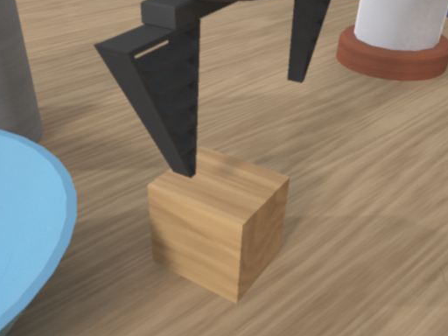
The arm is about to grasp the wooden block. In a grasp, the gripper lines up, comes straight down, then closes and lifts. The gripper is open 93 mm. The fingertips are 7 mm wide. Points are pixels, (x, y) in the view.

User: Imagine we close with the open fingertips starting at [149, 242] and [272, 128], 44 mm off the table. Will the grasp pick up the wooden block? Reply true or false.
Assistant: false
